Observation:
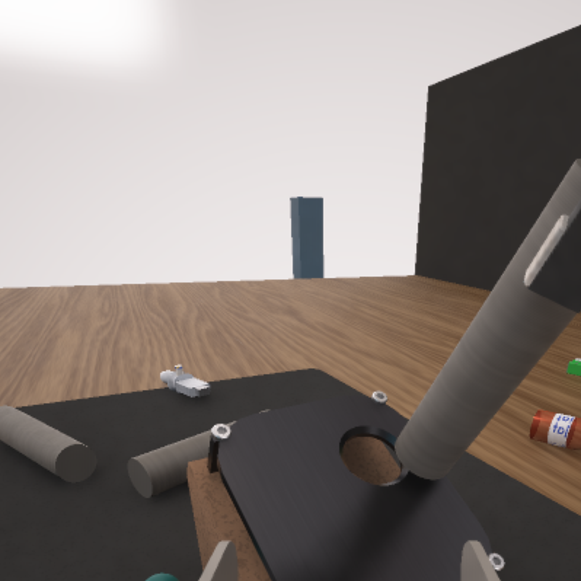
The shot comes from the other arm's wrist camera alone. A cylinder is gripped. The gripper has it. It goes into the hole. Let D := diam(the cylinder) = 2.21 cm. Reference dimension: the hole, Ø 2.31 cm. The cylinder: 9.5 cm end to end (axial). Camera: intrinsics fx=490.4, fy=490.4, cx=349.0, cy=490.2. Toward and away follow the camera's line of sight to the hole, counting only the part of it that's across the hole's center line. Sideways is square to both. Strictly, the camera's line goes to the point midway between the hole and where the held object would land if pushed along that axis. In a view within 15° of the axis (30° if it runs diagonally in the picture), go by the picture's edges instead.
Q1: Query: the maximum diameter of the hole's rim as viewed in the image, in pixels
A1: 64 px
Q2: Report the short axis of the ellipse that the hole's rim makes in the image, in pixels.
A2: 46 px
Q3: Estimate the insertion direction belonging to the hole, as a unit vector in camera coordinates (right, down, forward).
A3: [-0.30, 0.55, 0.78]
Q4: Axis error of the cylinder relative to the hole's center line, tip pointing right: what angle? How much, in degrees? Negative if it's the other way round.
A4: -2
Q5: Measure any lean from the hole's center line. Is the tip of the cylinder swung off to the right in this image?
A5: No.
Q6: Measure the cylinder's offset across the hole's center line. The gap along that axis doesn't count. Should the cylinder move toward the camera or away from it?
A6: toward
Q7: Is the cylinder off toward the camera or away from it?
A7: away
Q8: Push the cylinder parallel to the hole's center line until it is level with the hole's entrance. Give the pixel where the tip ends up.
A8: (417, 462)
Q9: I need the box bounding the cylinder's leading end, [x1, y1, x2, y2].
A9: [394, 432, 449, 479]
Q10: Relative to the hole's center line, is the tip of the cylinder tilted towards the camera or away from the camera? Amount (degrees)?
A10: Towards, 5 degrees
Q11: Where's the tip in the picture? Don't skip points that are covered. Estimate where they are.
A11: (422, 455)
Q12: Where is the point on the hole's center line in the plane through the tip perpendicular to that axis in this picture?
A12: (378, 447)
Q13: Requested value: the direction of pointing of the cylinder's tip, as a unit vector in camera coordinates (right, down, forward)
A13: [-0.36, 0.59, 0.73]
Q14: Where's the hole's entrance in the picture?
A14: (374, 454)
